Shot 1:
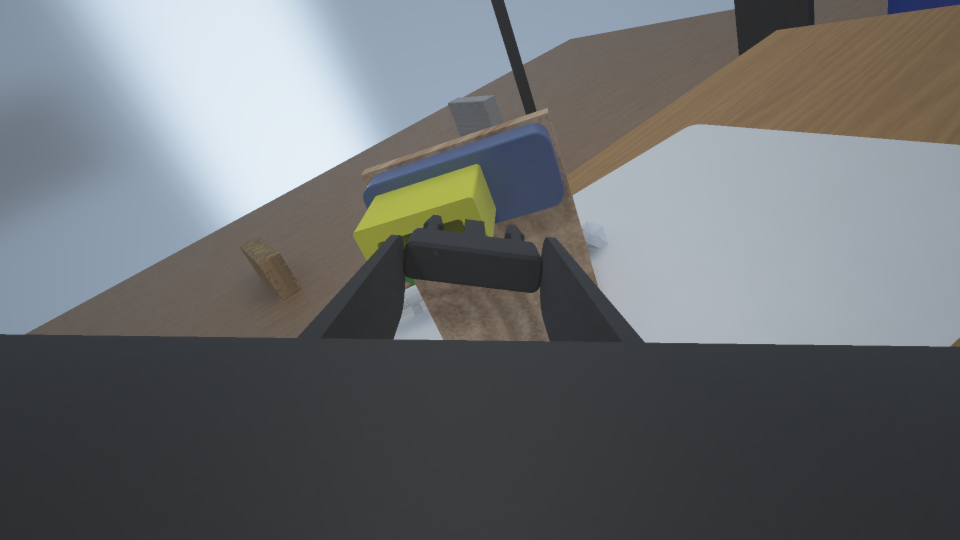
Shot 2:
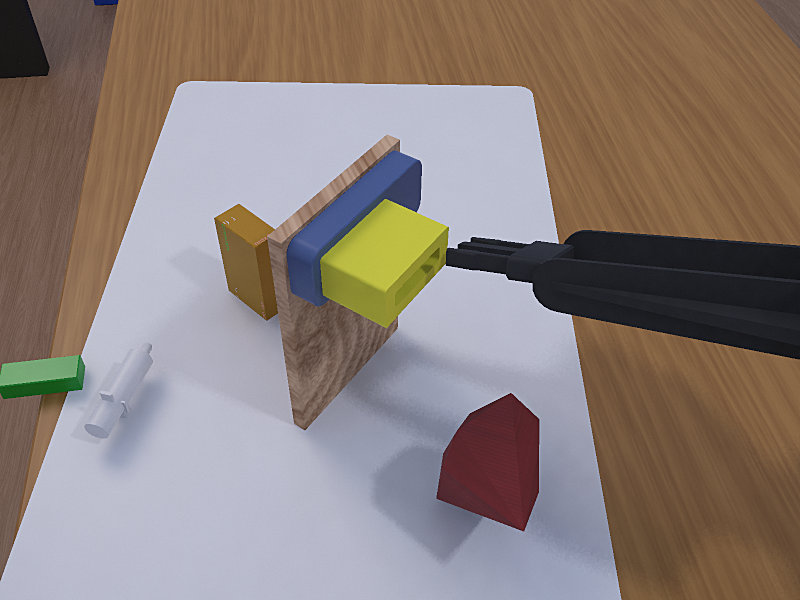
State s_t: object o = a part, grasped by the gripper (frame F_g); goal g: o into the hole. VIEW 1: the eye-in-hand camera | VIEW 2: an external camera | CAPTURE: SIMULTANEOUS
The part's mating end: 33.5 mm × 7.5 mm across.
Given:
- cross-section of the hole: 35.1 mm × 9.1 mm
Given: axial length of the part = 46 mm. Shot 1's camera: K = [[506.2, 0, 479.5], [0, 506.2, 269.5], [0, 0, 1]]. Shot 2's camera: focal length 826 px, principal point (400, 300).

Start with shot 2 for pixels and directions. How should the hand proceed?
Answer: Swing the part's tail end 15° down in the image and 3° away from the camera, pivoting on its leading end. Roll it 27° counterclockwise, as seen from its tail end. Shift the part 17.9 mm down in the image and 13.2 mm towards the camera. Then guide it straight in.
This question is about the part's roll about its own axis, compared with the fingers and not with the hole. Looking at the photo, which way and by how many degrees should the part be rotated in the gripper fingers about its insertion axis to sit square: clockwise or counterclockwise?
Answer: counterclockwise, 7°
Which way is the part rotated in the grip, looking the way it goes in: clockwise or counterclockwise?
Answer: clockwise
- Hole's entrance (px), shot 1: (422, 241)
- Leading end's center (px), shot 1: (473, 230)
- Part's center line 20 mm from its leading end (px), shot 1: (473, 244)
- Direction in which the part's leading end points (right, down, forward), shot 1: [-0.01, -0.30, 0.96]
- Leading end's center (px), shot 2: (459, 250)
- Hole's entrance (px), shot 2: (417, 276)
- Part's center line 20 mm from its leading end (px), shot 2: (502, 256)
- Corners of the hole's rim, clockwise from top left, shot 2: (439, 245), (439, 260), (394, 308), (394, 293)
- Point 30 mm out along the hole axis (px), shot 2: (477, 305)
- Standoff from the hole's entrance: 7.6 mm
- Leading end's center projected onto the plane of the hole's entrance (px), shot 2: (445, 244)
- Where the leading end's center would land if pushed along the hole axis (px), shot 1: (475, 220)
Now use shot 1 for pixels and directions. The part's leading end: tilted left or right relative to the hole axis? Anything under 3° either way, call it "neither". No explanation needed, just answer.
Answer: neither
